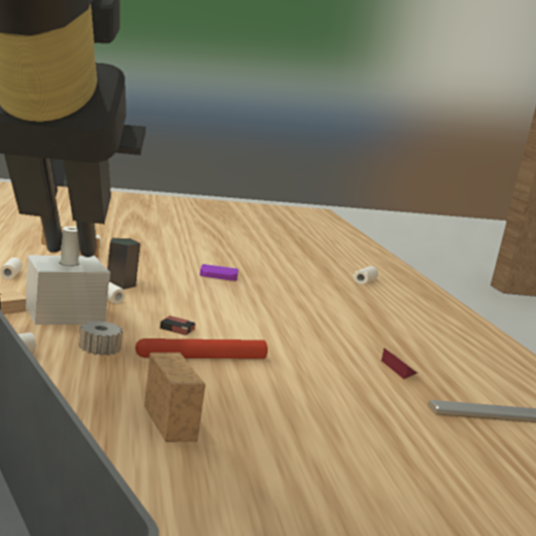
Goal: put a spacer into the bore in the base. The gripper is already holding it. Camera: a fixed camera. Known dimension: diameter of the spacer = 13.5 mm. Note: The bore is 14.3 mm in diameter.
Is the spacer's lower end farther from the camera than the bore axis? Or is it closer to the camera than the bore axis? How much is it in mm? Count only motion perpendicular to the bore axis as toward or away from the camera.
Unclear from this view: probably between 9.0 mm closer and 3.0 mm farther. I'd look again from closer, or from another side.
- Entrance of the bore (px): (69, 263)
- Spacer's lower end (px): (69, 263)
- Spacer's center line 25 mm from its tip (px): (72, 229)
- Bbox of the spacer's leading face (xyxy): [60, 260, 78, 265]
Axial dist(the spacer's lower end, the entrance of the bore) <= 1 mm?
Yes
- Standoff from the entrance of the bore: 0.2 mm
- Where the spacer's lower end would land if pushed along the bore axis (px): (69, 263)
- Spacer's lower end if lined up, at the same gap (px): (69, 263)
